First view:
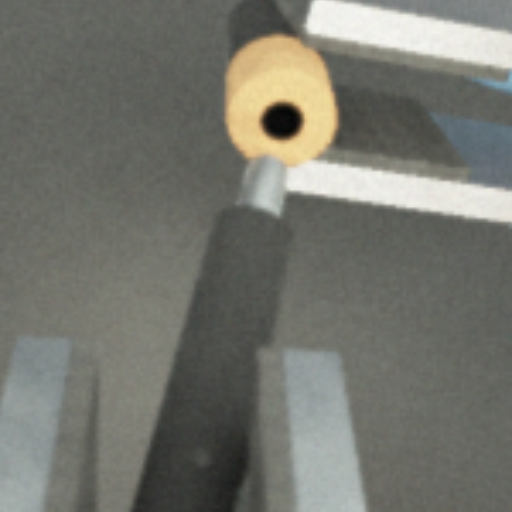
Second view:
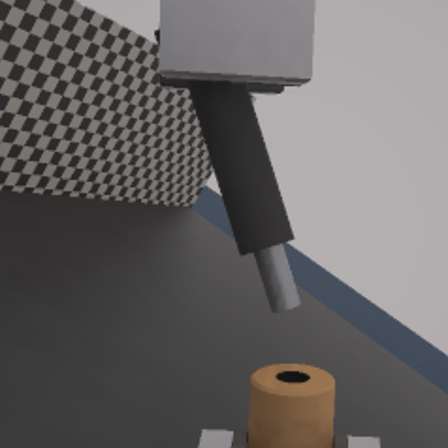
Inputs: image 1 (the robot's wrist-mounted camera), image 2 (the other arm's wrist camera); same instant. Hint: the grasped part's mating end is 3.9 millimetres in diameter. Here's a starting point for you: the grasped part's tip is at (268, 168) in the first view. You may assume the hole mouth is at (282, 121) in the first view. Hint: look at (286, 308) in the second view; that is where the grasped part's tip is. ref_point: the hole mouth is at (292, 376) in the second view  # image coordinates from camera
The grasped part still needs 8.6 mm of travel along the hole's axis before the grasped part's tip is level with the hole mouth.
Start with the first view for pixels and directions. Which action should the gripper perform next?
Tilt the grasped part's back end 14° right and 16° towards the camera, pivoting on its leading end. Shift the grasped part 1.8 mm right and 0.5 mm towards the camera. Then slide it straight in.
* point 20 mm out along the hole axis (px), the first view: (296, 225)
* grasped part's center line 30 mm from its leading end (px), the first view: (198, 453)
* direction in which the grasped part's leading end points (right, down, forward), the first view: [0.25, -0.57, 0.78]
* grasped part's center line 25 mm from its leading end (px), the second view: (229, 125)
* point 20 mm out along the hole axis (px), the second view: (299, 223)
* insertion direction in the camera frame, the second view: [-0.04, 0.99, 0.13]
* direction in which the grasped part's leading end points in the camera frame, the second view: [0.30, 0.96, -0.01]
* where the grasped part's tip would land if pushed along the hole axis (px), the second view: (284, 372)
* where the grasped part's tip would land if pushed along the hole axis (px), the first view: (264, 127)
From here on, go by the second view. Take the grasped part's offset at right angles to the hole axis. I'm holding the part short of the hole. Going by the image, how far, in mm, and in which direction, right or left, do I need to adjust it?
1.2 mm, right
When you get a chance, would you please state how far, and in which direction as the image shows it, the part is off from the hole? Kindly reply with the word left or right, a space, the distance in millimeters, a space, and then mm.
left 1.2 mm
